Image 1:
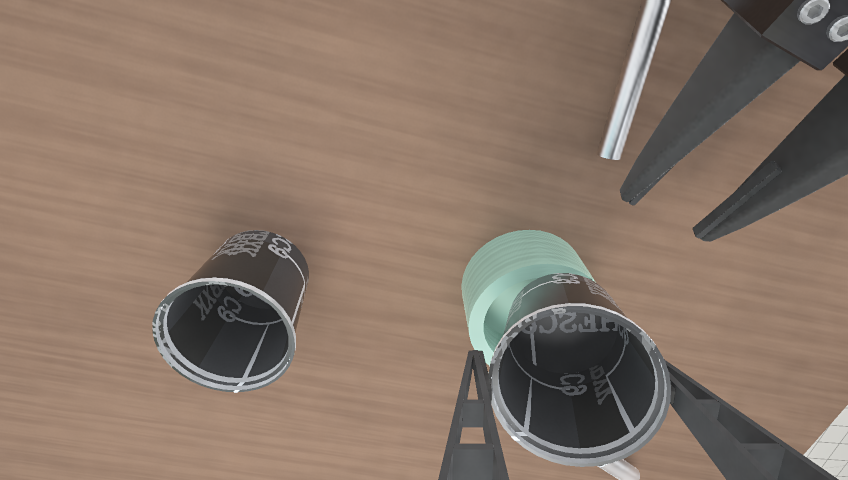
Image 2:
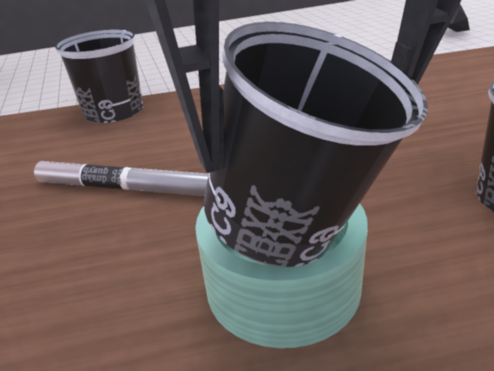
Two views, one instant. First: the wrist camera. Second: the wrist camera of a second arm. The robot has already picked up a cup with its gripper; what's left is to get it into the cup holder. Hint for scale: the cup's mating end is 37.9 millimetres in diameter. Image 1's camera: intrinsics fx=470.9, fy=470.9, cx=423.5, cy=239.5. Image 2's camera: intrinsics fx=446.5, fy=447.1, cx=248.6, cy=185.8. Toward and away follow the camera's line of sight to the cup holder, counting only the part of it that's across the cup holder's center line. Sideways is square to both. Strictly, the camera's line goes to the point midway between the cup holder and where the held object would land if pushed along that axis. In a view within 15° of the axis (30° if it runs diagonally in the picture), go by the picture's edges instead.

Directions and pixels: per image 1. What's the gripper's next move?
Swing the cup's rear end 6° to the right and 19° away from the viewer, pivoting on its leading end. Move the cup 8.1 mm to the left and 2.9 mm away from the viewer. Then slide it straight in.
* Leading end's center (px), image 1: (562, 325)
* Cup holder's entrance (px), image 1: (537, 324)
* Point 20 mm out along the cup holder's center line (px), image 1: (552, 360)
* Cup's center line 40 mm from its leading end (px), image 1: (574, 380)
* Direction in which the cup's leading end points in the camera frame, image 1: [0.21, -0.20, 0.96]
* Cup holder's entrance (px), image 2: (280, 218)
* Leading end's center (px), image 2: (270, 212)
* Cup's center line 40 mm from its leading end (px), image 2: (320, 87)
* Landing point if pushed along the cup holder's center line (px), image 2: (272, 236)
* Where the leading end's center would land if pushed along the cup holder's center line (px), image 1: (556, 310)
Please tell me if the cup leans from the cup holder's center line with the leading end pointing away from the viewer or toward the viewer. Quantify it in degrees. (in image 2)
Away, 7°
